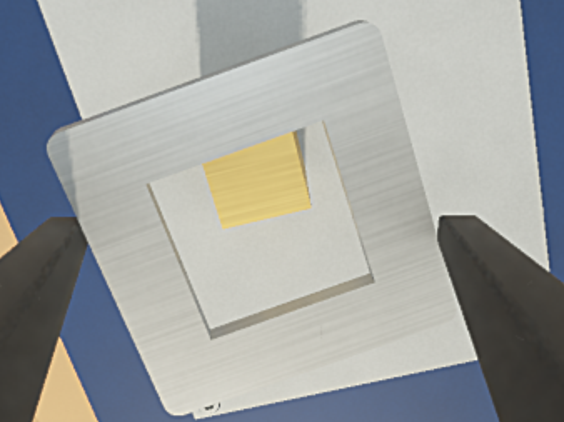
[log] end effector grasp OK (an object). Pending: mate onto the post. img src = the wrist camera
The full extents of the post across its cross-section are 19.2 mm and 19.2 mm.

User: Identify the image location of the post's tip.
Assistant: (255, 177)

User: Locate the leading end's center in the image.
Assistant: (262, 226)

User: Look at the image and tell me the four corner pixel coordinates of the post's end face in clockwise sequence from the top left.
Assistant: (196, 145), (289, 122), (311, 208), (222, 229)

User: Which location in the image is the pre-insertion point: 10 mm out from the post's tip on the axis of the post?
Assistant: (255, 197)

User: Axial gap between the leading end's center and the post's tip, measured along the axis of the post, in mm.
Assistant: 24 mm

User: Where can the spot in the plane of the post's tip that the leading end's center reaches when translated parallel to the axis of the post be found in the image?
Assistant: (261, 174)

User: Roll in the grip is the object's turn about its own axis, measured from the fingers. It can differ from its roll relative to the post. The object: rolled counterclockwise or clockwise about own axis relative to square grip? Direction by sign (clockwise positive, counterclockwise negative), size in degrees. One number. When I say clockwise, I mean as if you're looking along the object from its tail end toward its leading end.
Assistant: -19

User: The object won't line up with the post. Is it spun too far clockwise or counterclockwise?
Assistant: It's spun 4° too far counterclockwise.

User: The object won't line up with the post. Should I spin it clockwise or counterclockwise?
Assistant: Spin it 4° clockwise.

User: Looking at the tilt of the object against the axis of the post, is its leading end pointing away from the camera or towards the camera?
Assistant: away

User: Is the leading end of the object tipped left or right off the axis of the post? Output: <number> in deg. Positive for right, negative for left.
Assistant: -5

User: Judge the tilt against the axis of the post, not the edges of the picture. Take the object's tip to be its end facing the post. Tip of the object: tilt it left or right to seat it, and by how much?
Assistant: Right by 5°
